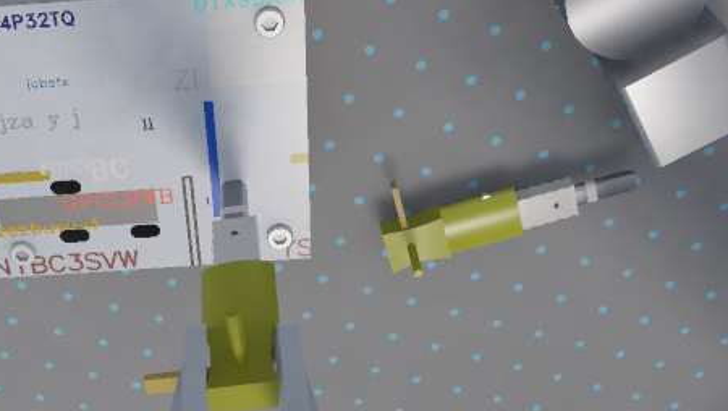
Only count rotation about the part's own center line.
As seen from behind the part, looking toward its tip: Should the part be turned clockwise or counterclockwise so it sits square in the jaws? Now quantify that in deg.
8° clockwise

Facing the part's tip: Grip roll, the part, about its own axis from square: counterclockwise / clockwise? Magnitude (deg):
8° clockwise

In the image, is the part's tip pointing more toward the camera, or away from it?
Away

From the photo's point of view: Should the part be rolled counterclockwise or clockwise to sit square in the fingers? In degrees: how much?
8° clockwise
